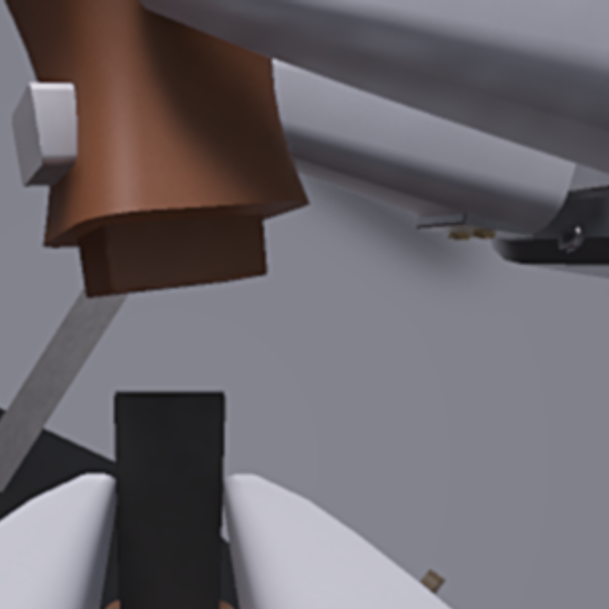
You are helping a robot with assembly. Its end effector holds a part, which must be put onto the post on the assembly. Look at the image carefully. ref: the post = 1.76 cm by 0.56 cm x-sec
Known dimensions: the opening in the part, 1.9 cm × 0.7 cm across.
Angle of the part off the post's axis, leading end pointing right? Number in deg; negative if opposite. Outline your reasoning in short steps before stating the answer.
Leading end at [176, 287]
30 mm back along its center line: [150, 60]
If it were straight, that would be at [177, 54]
The difference has a component of 27.3 px left
At about 7.37 px/mm, that's 27.3 / 7.37 = 3.7 mm
Its tail end leans asin(3.7 / 30) = 7° that way, so its leading end points right
=> 7
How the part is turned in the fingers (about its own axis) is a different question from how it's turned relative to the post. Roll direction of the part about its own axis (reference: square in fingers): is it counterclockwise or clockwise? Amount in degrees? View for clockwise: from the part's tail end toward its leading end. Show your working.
Across its leading end, its midline runs from [97, 296] to [247, 278]
Square in the fingers, that would run from [93, 297] to [256, 277]
So it's rolled about 15° counterclockwise
=> 15° counterclockwise
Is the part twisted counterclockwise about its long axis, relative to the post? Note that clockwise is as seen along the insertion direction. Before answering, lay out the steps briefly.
Across its leading end, its midline runs from [97, 296] to [247, 278]
Matched to the post, that would run from [94, 297] to [259, 276]
So it's rolled about 25° counterclockwise
=> yes
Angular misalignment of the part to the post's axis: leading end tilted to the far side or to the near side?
near side
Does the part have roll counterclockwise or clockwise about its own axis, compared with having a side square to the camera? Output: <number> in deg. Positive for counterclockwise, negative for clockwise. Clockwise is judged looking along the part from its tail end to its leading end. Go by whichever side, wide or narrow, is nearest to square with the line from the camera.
25
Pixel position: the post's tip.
[169, 394]
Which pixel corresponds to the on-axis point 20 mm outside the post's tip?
[169, 262]
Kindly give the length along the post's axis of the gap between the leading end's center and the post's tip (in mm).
16.5
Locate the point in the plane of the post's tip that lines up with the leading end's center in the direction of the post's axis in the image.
[176, 396]
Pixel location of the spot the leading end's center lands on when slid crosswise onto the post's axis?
[169, 286]
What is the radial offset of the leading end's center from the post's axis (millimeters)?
1.9
